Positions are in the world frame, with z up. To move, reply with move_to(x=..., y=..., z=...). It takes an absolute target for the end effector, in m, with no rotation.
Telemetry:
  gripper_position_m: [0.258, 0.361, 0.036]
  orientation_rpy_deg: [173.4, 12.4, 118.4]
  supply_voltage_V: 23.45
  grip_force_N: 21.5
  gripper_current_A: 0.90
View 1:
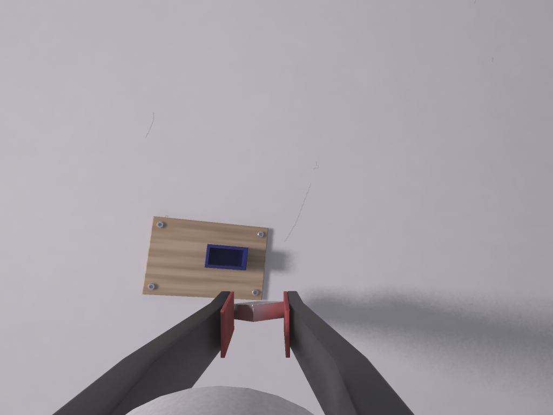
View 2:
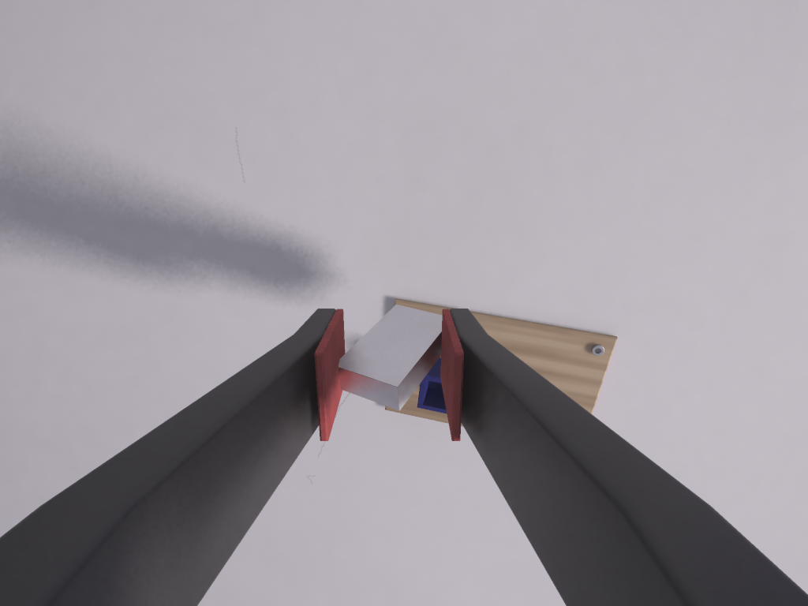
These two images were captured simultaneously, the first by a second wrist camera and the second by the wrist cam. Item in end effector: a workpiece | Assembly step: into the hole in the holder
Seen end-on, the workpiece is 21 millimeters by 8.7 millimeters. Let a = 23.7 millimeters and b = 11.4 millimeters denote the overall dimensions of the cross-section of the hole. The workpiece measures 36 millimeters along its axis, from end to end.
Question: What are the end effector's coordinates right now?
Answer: [0.258, 0.361, 0.036]
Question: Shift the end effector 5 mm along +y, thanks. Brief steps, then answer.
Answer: Now at [0.258, 0.361, 0.036]
Move by [0.000, 0.005, 0.000]
x: 0.258 + 0.000 = 0.258
y: 0.361 + 0.005 = 0.366
z: 0.036 + 0.000 = 0.036
=> move_to(x=0.258, y=0.366, z=0.036)
